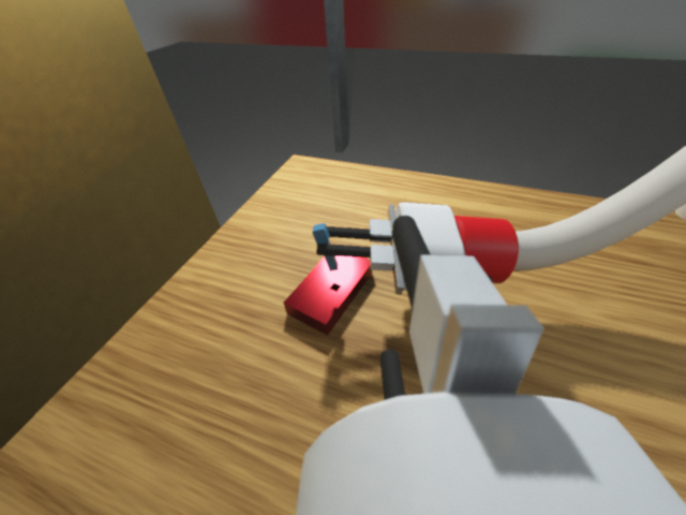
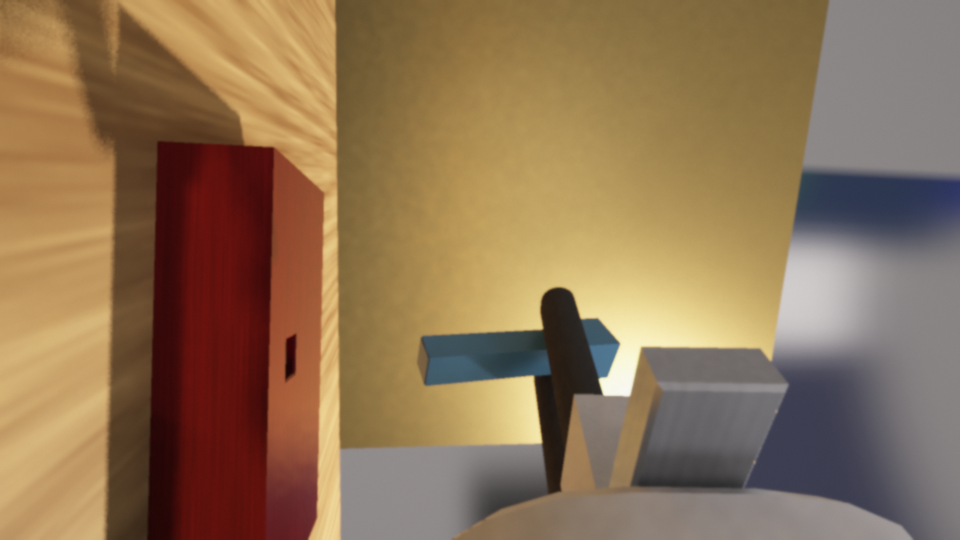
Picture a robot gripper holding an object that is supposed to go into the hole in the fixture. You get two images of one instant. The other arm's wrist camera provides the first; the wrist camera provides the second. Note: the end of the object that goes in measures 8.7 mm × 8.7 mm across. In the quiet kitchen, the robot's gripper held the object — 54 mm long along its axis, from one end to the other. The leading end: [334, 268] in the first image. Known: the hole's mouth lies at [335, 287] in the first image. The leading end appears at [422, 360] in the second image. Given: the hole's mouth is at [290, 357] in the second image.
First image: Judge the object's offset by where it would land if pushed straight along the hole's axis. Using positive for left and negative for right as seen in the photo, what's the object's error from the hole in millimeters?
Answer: -1 mm

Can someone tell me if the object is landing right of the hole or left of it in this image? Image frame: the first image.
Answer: It's landing right of it.

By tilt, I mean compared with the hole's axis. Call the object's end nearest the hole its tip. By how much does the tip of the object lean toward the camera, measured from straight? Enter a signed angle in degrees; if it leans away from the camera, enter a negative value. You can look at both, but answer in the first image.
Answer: 7°

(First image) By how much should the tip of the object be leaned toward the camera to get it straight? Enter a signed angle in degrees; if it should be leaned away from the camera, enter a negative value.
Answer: -7°

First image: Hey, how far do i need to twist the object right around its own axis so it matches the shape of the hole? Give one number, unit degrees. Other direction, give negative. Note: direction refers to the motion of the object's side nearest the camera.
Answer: -30

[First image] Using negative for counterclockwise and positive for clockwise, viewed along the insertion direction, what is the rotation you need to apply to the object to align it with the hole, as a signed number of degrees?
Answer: +30°

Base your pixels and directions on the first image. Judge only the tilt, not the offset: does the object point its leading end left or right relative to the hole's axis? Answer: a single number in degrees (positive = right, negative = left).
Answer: 12

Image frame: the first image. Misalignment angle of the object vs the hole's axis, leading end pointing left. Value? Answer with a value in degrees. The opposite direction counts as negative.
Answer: -12
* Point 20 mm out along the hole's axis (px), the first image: [334, 275]
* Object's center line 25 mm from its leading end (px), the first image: [327, 250]
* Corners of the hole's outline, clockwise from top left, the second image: [286, 340], [296, 335], [295, 373], [285, 381]
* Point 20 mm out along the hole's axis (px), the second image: [376, 356]
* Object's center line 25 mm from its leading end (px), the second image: [514, 353]
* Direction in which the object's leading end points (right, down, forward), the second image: [-0.93, 0.00, -0.36]
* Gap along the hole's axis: 31 mm
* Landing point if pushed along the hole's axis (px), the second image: [290, 361]
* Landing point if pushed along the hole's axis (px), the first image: [336, 286]

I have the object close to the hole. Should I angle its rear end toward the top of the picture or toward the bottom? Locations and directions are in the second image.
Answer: Bottom

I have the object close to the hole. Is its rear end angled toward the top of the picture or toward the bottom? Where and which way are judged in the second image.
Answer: Top
